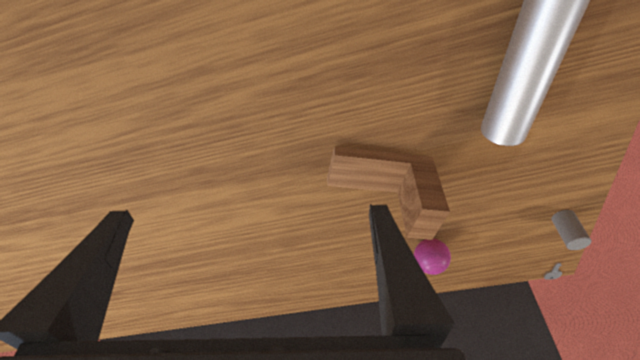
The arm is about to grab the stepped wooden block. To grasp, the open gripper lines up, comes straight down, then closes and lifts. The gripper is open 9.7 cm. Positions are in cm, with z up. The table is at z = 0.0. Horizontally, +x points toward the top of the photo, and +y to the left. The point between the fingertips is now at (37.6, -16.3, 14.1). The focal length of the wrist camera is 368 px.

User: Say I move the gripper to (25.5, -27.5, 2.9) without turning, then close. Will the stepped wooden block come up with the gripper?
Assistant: Yes.

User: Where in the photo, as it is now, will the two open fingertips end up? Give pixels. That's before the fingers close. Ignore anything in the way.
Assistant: (359, 197) and (472, 194)
